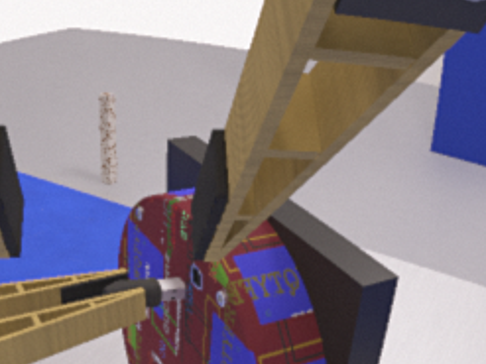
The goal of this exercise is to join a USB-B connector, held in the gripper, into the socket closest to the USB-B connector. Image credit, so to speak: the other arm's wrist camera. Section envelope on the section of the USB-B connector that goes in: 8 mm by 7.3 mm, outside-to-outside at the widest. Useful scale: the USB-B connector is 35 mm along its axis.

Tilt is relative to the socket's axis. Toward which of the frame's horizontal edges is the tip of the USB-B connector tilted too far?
Toward the bottom edge

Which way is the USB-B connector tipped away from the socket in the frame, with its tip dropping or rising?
dropping

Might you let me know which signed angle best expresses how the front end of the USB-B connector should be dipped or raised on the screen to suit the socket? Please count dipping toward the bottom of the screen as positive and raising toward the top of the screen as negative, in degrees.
-6°

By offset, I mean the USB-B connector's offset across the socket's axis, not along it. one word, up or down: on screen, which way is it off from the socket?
down

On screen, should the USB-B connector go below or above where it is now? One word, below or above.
above
